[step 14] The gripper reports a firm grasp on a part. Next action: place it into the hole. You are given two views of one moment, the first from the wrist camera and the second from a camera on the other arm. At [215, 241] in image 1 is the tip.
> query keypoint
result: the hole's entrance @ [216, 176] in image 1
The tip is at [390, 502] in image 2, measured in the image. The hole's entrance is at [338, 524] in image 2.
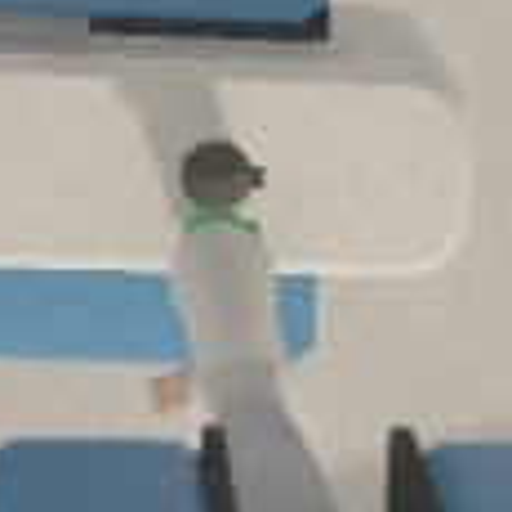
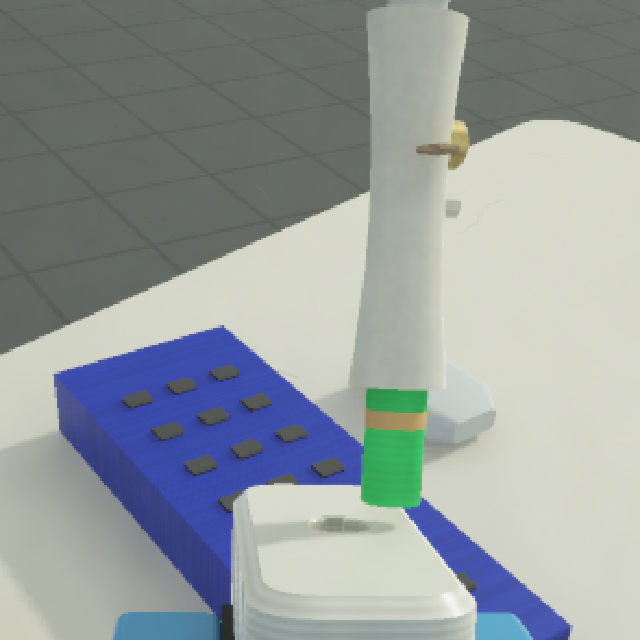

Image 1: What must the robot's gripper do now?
Turn the part 22 degrees clockwise, as seen from its tail end. Shift the part 3.8 mm toward the top of the picture. Then push it straight in.
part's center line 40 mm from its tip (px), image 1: [261, 469]
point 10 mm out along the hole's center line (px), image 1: [220, 214]
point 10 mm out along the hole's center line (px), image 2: [342, 387]
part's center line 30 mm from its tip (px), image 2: [414, 77]
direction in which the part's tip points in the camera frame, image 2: [-0.05, 0.99, 0.14]
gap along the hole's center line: 1.7 mm
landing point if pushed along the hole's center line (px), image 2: [389, 525]
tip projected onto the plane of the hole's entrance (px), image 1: [214, 234]

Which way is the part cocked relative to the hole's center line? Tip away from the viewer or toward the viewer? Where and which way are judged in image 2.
toward

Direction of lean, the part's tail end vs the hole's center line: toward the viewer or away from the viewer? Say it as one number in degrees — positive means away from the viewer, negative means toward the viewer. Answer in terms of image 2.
2
